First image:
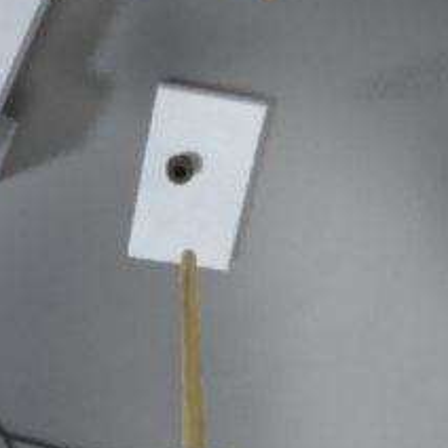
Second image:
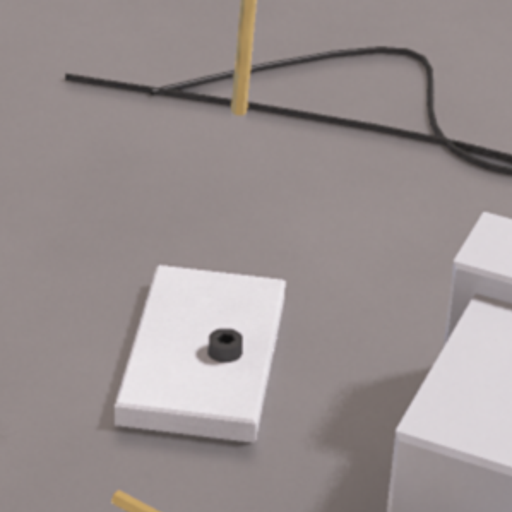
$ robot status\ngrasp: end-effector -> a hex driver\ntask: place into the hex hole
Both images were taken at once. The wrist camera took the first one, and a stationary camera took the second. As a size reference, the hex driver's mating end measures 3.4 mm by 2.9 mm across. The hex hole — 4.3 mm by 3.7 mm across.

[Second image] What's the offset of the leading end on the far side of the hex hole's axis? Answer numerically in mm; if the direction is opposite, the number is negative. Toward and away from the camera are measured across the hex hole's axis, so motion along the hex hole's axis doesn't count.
-2.6
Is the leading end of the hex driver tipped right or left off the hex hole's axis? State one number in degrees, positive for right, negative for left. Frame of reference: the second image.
-1.7
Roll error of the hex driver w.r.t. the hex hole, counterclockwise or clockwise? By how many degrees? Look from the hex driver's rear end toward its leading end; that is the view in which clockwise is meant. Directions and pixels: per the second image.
Can't tell exactly from this view: probably between 6.0 degrees clockwise and 39.0 degrees counterclockwise. A closer look or another angle would help.
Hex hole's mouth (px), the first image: x=180, y=171
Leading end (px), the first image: x=188, y=255
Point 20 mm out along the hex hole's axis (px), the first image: x=182, y=196
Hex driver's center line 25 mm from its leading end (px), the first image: x=190, y=314
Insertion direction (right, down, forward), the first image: [-0.11, -0.54, 0.83]
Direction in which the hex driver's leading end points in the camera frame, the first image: [-0.08, -0.56, 0.82]
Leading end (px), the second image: x=238, y=112
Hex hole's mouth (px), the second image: x=225, y=338
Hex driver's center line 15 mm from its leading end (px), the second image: x=244, y=50
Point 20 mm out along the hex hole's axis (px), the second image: x=229, y=267
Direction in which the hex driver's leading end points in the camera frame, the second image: [-0.07, 0.86, 0.50]
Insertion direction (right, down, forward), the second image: [-0.04, 0.85, 0.52]
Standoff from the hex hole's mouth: 62.2 mm
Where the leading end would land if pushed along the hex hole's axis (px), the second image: x=226, y=345
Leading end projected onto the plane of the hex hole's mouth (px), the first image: x=179, y=163
